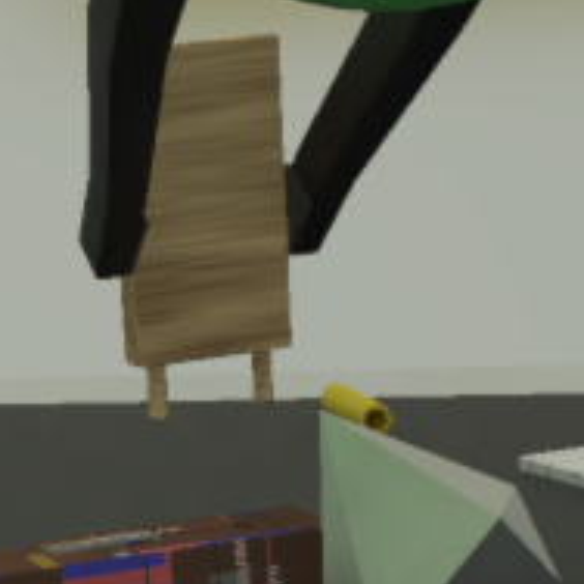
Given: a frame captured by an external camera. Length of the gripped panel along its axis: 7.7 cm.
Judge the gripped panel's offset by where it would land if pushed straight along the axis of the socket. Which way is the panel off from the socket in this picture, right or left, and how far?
Right, 6.2 mm
